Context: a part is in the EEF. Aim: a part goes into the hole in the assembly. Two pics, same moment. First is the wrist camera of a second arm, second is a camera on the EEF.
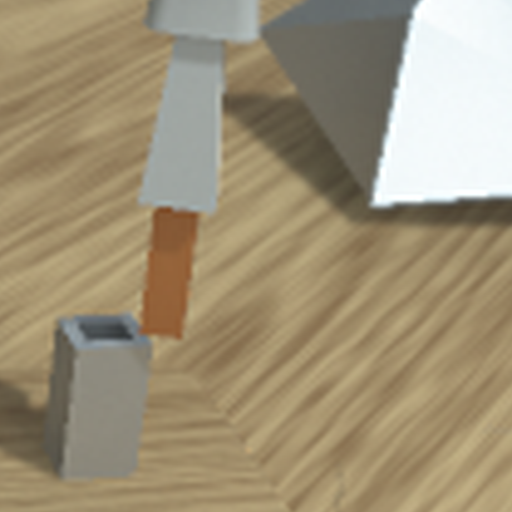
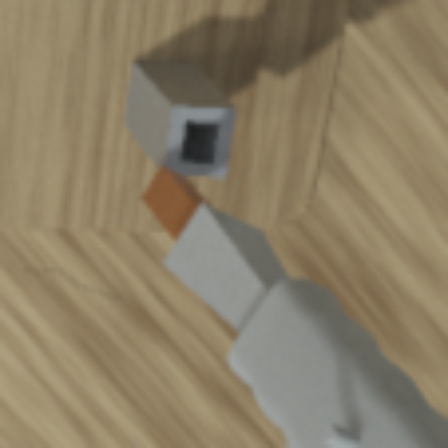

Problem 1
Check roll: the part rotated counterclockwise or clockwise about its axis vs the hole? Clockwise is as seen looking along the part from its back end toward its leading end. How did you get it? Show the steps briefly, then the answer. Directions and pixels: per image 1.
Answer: Across its leading end, its midline runs from (140, 327) to (183, 333)
Matched to the hole, that would run from (141, 331) to (181, 329)
So it's rolled about 25° clockwise
So: Clockwise
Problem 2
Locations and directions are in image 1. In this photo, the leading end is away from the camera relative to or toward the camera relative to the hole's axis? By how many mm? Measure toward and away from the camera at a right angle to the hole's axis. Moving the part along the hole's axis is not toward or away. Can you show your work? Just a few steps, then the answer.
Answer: Image 1: leading end at (161, 330), hole at (104, 331)
Image 2: leading end at (162, 186), hole at (199, 142)
Let g be the gap along the axis, d the offset away from image 1's camera, and s the offset to the right in image 1
s ≈ 5.3 mm
In image 1 it looks 0.7 mm out along the axis: 0.88 g + 0.47 d - 0.01 s = 0.7
In image 2 it looks 1.3 mm out along the axis: 0.48 g + 0.8 d + 0.36 s = 1.3
Solving: g = 1.9 mm, d = -1.9 mm
So: Toward, 1.9 mm
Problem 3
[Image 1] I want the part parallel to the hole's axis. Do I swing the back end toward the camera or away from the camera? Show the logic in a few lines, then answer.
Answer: If it were straight, the part would be seen about 62° from end-on
It's seen about 65° from end-on
Its back end leans 65 - 62 = 3° away from the camera, so its leading end points toward the camera
So: Toward
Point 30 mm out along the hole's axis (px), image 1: (142, 30)
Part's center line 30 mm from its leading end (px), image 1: (202, 19)
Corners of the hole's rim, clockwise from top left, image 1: (76, 323), (122, 321), (133, 338), (86, 341)
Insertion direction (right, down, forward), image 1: [-0.08, 0.86, 0.50]
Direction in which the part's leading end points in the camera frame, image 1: [-0.08, 0.88, 0.46]
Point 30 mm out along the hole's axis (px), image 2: (317, 278)
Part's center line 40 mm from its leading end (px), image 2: (340, 402)
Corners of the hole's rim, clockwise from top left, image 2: (185, 120), (219, 121), (213, 163), (179, 162)
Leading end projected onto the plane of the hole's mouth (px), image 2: (157, 179)
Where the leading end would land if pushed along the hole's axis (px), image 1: (159, 347)
